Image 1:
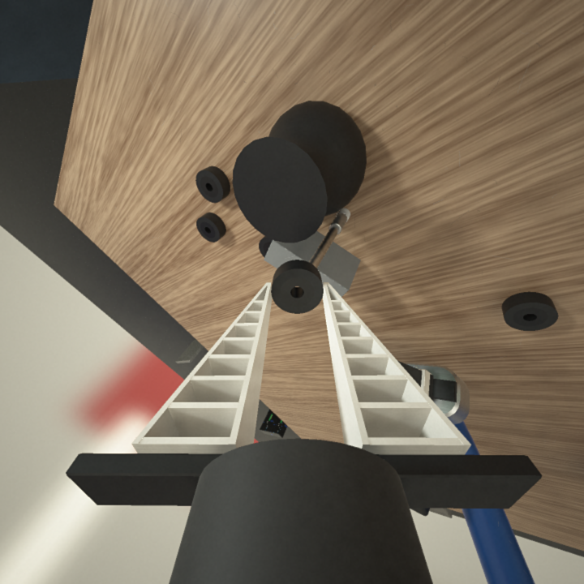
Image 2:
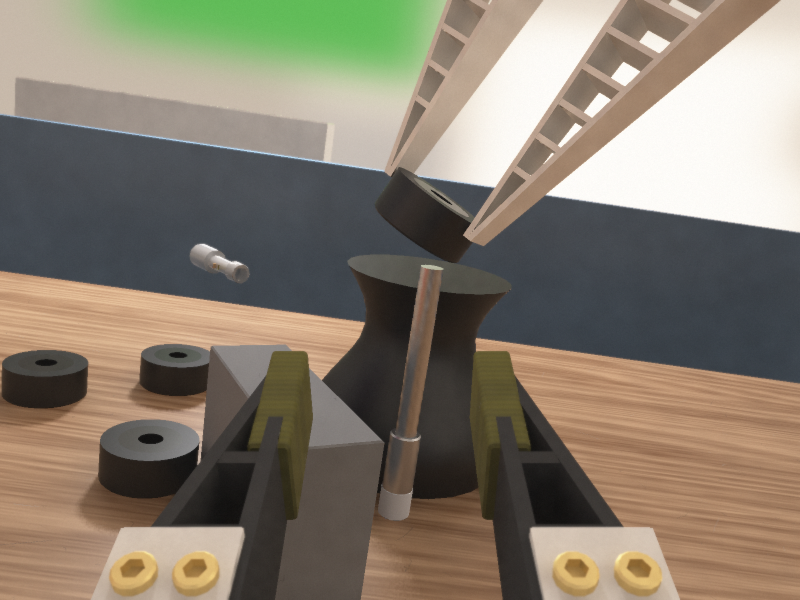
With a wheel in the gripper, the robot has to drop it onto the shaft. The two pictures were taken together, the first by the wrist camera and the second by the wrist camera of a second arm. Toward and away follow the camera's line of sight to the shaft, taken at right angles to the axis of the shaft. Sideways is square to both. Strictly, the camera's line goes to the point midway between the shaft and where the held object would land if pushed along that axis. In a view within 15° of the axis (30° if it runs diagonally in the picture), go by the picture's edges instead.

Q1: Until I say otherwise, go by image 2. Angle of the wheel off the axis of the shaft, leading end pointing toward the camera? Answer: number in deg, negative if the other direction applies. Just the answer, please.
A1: -2

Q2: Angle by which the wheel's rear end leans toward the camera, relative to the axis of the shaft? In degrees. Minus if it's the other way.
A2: 2

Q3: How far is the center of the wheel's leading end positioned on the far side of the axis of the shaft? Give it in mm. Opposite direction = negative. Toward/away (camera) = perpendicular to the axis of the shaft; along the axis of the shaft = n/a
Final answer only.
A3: -0.8

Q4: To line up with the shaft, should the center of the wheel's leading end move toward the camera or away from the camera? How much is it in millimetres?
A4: Away, 0.8 mm

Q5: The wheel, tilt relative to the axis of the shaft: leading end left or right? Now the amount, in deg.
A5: Left, 26°

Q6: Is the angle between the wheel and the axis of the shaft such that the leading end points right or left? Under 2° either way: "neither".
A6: Left

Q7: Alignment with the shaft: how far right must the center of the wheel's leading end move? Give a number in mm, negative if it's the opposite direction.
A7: 7.7

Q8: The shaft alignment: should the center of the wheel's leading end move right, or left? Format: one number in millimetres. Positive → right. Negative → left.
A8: 7.7
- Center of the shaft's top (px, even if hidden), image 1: [310, 269]
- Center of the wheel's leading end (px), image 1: [297, 281]
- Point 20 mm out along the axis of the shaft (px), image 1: [300, 285]
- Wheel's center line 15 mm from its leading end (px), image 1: [297, 291]
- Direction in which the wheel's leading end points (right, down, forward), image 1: [0.01, -0.51, 0.86]
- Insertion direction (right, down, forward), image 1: [0.40, -0.64, 0.66]
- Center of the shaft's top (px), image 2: [432, 267]
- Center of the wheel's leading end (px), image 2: [415, 233]
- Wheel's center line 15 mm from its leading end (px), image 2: [439, 199]
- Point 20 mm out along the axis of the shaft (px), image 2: [440, 213]
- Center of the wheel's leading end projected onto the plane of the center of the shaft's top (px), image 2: [411, 264]
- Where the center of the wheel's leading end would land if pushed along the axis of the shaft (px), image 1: [302, 272]
